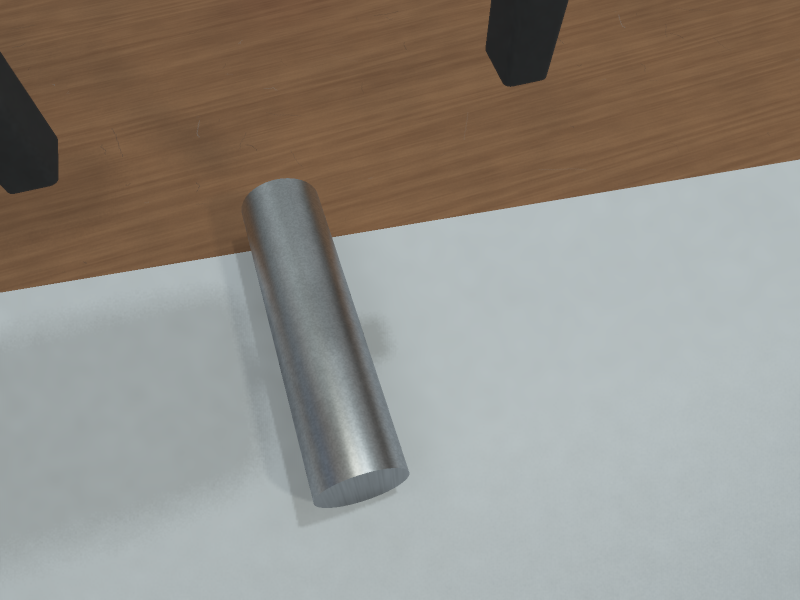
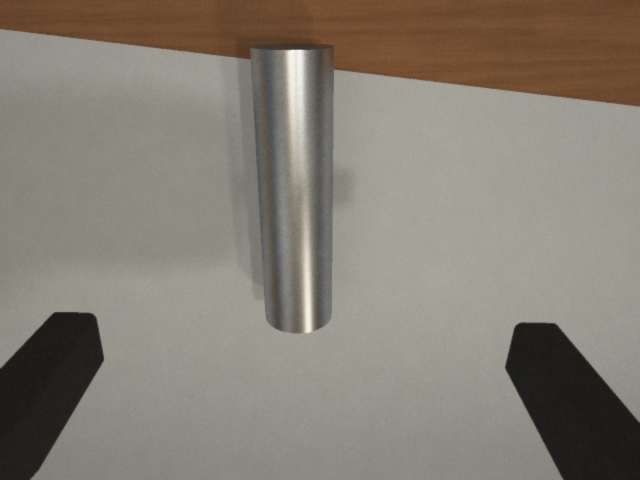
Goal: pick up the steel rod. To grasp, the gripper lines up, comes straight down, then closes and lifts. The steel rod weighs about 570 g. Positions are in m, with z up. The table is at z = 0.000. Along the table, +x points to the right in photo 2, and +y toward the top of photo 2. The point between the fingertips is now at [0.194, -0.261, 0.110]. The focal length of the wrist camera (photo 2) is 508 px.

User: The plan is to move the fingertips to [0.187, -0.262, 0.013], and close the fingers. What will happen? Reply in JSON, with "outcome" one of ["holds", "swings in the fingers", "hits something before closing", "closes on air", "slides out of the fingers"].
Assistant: {"outcome": "holds"}

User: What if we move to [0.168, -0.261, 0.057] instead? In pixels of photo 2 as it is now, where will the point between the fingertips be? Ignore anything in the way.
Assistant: [228, 242]

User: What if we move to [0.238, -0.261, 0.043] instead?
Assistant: [438, 224]

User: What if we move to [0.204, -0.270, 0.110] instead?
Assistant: [348, 373]

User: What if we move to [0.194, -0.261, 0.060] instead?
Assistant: [309, 247]

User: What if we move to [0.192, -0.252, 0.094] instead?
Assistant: [300, 274]

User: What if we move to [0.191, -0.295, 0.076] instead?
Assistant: [300, 365]
